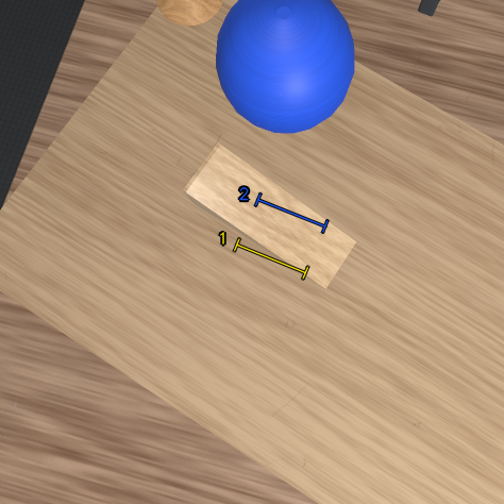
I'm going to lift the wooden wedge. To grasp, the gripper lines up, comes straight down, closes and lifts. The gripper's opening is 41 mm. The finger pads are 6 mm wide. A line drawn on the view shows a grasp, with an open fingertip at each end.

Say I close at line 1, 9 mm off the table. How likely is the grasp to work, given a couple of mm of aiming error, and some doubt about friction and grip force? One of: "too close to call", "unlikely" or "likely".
unlikely
